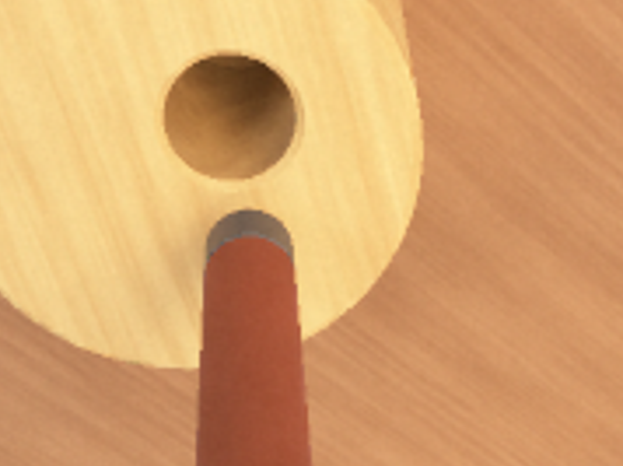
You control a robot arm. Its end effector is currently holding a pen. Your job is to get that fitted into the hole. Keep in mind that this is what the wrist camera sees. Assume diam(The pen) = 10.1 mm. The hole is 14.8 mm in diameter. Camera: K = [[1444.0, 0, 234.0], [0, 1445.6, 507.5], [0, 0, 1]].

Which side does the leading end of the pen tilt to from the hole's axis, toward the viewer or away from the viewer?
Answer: away

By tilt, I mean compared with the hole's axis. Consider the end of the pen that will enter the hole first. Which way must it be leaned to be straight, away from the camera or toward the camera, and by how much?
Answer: Toward the camera, 6°

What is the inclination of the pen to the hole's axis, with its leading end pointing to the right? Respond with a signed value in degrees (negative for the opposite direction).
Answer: -1

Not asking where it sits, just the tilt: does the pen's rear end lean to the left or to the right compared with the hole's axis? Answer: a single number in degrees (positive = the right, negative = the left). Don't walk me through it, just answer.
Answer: +1

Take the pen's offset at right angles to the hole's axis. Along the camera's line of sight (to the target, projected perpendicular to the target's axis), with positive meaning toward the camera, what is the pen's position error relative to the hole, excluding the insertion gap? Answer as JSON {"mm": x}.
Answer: {"mm": -13.8}
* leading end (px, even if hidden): (249, 247)
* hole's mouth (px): (229, 122)
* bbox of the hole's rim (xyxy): [162, 57, 296, 184]
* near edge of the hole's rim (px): (232, 57)
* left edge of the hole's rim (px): (162, 119)
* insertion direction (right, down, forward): [0.03, -0.63, 0.78]
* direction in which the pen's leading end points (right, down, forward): [0.00, -0.54, 0.84]
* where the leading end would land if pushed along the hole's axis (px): (249, 236)
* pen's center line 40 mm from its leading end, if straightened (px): (241, 458)
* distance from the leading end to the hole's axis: 14.1 mm
